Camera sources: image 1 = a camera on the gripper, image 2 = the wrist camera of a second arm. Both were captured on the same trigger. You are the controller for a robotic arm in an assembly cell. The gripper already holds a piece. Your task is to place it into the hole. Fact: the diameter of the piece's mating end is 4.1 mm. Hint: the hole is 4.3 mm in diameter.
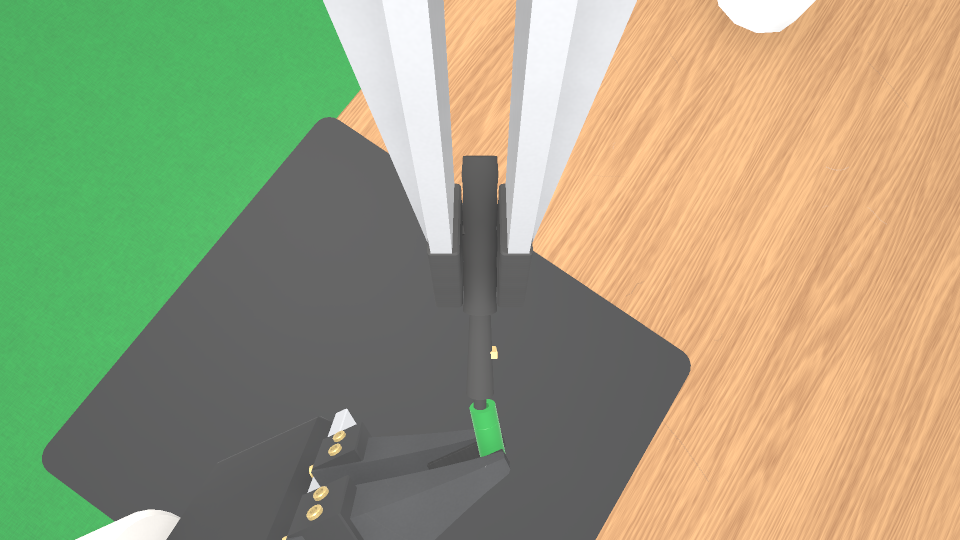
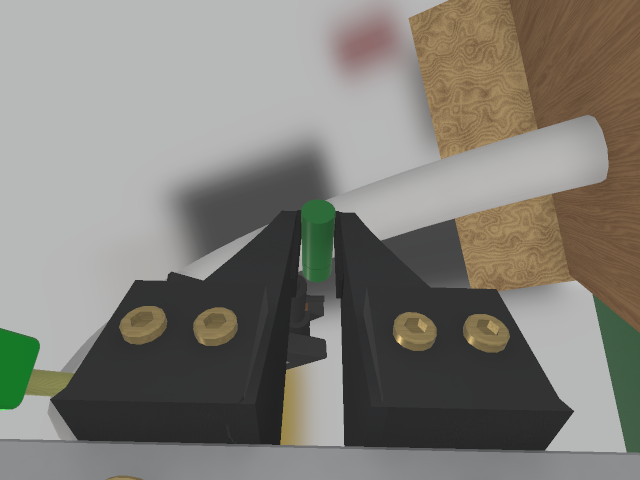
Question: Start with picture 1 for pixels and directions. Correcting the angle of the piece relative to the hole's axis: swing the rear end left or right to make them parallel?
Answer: Left
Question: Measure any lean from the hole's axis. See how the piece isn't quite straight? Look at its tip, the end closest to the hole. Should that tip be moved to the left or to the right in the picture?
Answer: Right
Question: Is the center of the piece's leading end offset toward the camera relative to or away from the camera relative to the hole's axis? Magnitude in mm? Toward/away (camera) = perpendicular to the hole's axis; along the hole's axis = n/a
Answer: Toward, 7 mm
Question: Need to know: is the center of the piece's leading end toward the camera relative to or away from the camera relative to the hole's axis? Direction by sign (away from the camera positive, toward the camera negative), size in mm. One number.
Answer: -7
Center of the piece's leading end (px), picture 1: (480, 406)
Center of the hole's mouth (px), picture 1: (482, 405)
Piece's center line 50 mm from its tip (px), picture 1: (480, 247)
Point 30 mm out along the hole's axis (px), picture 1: (464, 320)
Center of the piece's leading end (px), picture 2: (292, 279)
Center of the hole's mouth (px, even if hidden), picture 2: (316, 270)
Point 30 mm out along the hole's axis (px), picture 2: (315, 321)
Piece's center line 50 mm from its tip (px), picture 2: (298, 329)
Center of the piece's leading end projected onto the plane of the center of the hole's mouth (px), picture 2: (292, 271)
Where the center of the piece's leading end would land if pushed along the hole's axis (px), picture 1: (482, 418)
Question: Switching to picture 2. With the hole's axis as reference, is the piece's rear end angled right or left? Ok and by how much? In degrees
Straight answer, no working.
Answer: Right, 1 degree
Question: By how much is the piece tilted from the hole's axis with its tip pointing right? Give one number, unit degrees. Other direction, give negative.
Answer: -1
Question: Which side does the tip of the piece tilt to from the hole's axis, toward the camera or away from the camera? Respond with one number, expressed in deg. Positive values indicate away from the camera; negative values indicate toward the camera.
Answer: -11
